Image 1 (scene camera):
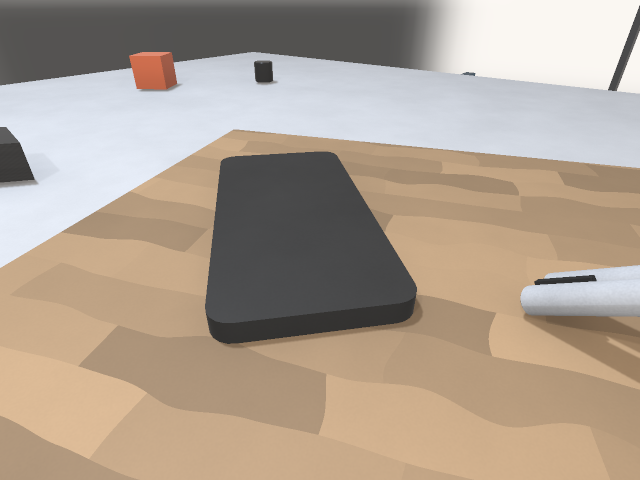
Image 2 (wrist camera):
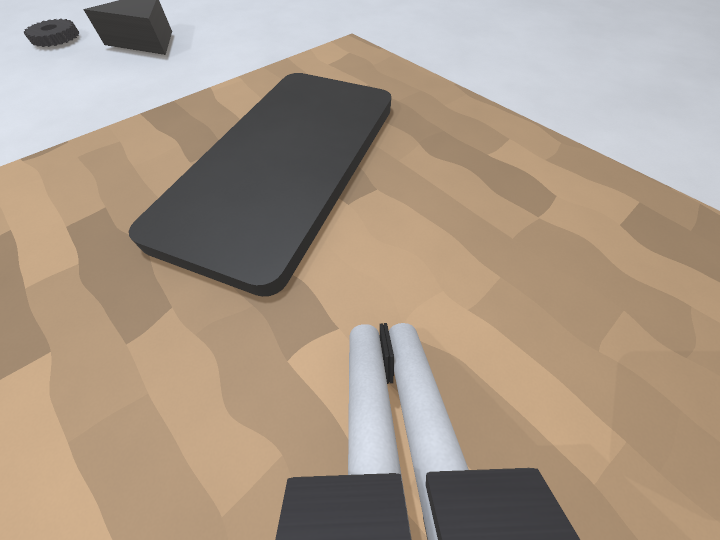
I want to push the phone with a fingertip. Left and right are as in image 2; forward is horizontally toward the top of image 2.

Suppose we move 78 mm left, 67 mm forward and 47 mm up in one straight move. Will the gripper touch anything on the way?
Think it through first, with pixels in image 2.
Path of the gripper's tip: [383, 335] to [166, 110]
Height above the table: 5 mm to 52 mm
Nothing is in the way.
Answer: No.

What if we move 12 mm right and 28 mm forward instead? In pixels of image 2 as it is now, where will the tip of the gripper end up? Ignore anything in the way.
[408, 272]

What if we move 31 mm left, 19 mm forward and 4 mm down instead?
[305, 294]
